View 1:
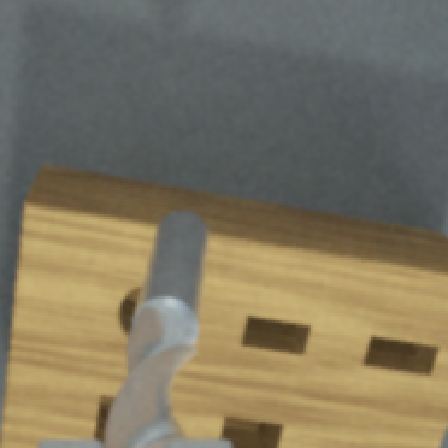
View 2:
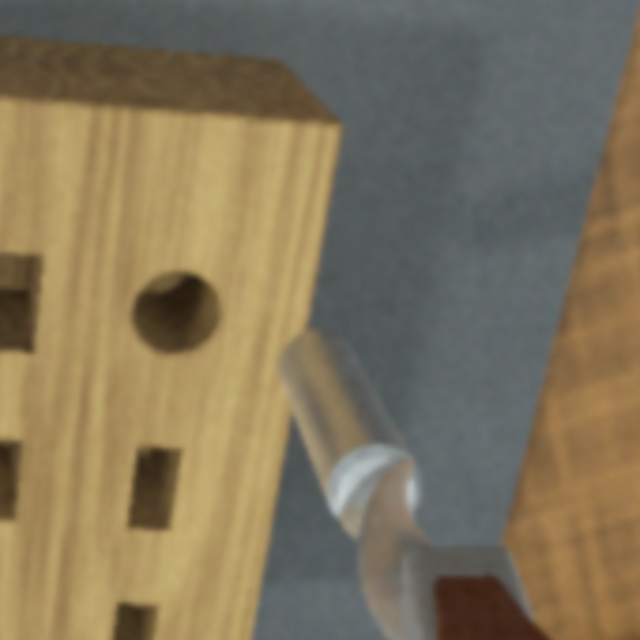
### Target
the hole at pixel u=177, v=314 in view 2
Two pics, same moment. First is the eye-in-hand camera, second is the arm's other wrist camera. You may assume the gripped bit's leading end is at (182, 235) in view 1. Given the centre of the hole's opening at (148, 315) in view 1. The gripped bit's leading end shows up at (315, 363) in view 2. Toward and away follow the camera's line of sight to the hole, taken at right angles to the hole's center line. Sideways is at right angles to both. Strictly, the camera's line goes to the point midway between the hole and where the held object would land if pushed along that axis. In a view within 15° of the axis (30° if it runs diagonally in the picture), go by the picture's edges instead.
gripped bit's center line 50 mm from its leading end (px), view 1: (159, 359)
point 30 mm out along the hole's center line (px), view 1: (150, 375)
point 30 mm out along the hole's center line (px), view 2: (216, 417)
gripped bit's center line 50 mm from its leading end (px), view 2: (394, 530)
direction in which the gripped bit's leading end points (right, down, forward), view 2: [0.01, -0.36, 0.93]
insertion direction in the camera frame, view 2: [-0.07, -0.44, 0.89]
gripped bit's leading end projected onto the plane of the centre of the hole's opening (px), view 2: (305, 345)
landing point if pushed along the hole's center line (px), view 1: (180, 227)
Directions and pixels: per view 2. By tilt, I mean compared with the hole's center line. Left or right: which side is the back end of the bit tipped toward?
Left
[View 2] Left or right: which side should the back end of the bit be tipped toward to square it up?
Right
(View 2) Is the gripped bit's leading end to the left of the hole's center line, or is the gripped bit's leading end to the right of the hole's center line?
right
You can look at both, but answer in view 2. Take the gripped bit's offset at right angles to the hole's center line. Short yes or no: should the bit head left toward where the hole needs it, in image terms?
Yes
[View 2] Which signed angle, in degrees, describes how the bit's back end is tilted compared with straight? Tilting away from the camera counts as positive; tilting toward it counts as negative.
-7°
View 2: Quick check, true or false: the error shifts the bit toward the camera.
False
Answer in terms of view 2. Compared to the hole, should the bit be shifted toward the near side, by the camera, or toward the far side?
Toward the near side, 11.3 mm.
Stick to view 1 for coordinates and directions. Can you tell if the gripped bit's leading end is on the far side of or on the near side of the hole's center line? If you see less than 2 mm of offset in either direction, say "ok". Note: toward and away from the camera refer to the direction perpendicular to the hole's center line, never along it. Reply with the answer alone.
near side
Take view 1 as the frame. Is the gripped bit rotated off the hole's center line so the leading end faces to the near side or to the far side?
near side
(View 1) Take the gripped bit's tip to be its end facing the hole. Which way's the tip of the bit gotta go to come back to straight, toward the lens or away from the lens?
Away
